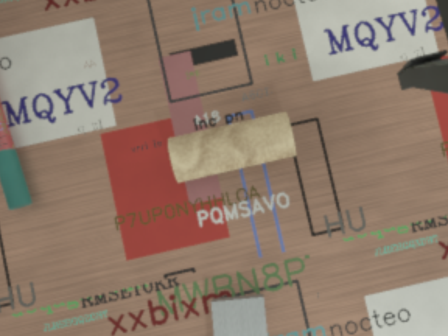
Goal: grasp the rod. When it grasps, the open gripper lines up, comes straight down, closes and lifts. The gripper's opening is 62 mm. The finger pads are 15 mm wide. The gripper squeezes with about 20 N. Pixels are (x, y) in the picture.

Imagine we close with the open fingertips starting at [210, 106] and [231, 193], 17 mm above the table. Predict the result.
It's held firmly, and lifts cleanly.
